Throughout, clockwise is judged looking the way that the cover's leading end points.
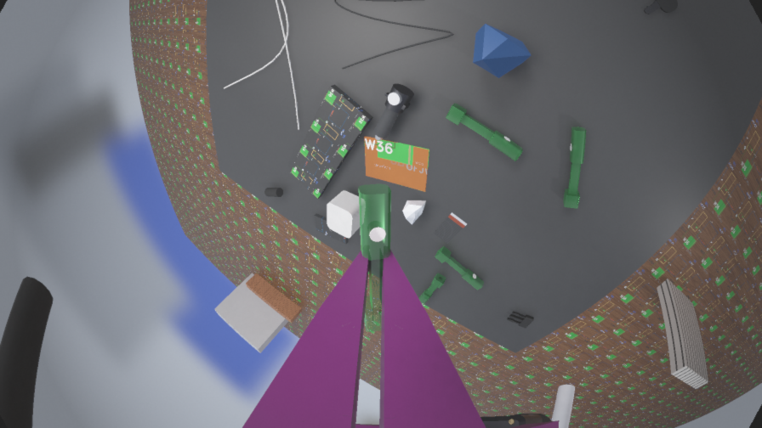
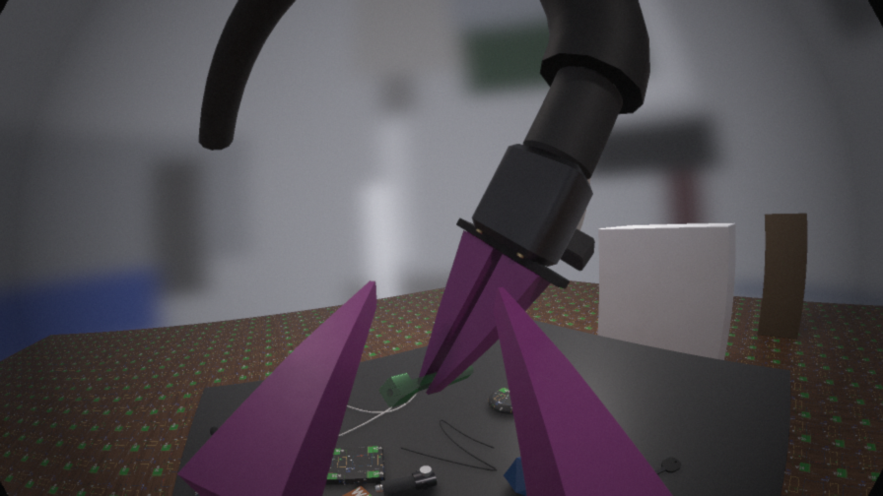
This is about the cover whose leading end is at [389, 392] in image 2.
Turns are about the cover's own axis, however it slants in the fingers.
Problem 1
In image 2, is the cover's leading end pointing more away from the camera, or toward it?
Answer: toward
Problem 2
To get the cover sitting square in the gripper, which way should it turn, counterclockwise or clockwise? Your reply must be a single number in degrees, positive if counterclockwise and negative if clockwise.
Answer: -11
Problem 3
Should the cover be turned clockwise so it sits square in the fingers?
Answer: yes
